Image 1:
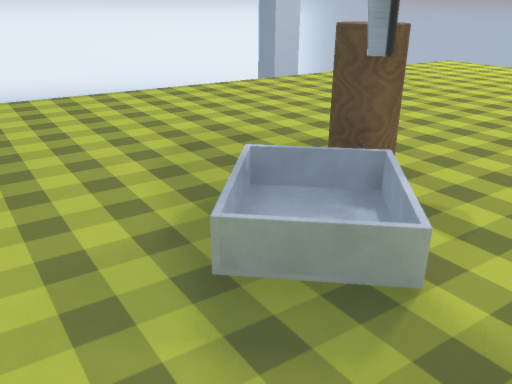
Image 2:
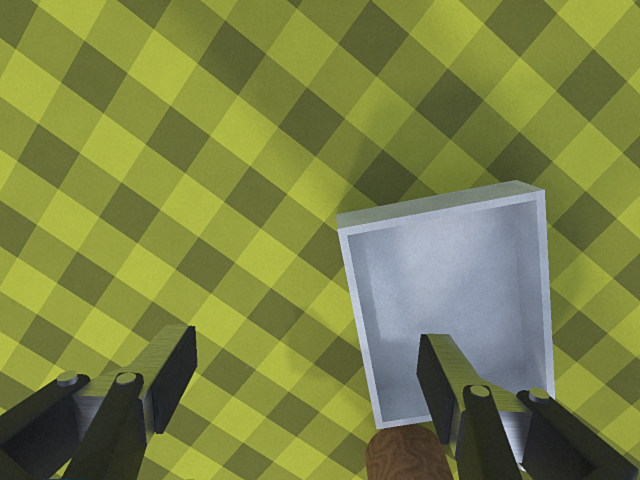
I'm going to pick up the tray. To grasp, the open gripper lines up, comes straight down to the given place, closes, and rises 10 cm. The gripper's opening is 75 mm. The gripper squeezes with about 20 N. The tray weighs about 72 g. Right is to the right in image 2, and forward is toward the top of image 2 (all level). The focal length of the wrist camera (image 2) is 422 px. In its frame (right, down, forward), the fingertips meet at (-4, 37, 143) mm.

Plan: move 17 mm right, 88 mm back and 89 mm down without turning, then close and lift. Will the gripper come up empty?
Yes.

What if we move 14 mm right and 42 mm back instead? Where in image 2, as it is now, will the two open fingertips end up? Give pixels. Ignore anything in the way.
(244, 447) and (448, 454)
